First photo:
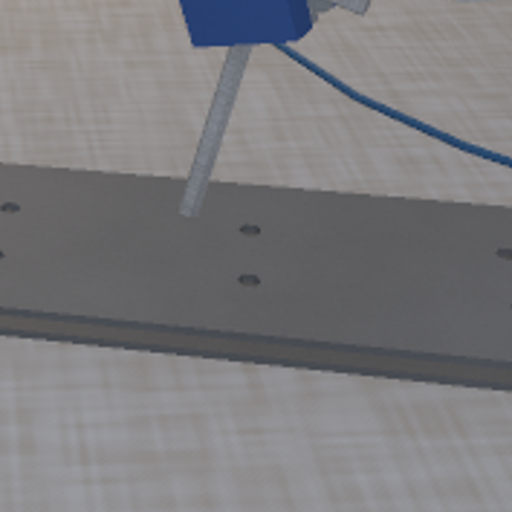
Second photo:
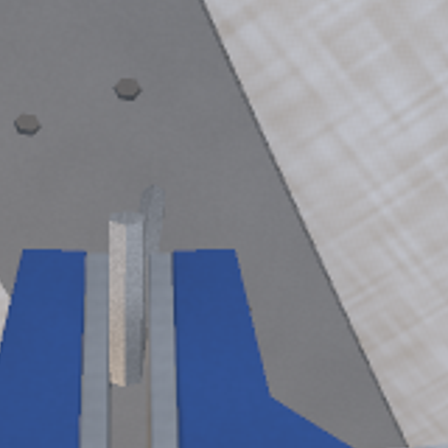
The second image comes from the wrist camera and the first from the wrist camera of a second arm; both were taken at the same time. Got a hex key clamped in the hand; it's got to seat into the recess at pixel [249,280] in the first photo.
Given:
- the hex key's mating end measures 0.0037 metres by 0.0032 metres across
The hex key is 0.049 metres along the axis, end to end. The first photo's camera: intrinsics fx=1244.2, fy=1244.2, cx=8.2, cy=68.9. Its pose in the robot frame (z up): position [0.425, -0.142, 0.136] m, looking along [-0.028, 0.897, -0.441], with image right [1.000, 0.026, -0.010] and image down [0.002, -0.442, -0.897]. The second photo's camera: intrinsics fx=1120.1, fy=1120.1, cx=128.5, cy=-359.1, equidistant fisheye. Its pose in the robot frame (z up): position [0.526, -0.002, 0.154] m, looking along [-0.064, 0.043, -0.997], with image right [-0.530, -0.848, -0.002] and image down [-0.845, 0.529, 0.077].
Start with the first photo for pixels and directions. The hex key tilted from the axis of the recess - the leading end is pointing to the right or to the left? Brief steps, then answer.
Leading end at (188, 212)
30 mm back along its center line: (235, 62)
If it were straight, that would be at (197, 56)
The difference has a component of 38.1 px to the right
At about 6.24 px/mm, that's 38.1 / 6.24 = 6.1 mm
Its back end leans asin(6.1 / 30) = 12° that way, so its leading end points to the left
Answer: left

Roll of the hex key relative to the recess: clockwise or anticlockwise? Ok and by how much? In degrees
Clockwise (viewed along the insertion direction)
Can't tell exactly from this view: somewhere between 32° clockwise and 2° clockwise. A closer look or another angle would help.
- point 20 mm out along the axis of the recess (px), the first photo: (258, 183)
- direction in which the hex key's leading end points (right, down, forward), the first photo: [-0.19, 0.86, 0.47]
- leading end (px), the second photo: (154, 195)
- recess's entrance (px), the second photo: (127, 89)
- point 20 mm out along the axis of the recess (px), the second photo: (126, 158)
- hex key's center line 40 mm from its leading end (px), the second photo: (131, 328)
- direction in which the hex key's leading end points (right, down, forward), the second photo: [0.08, 0.11, 0.99]
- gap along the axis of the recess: 12.4 mm
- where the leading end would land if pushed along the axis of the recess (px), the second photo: (152, 151)
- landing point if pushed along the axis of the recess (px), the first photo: (184, 271)

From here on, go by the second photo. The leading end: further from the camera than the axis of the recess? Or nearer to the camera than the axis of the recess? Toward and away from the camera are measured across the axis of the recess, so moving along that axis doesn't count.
further

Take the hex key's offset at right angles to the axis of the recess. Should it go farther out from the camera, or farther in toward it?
Farther in toward the camera, 10.8 mm.

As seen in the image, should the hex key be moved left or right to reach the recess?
Left

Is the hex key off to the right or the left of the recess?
It's off to the right.
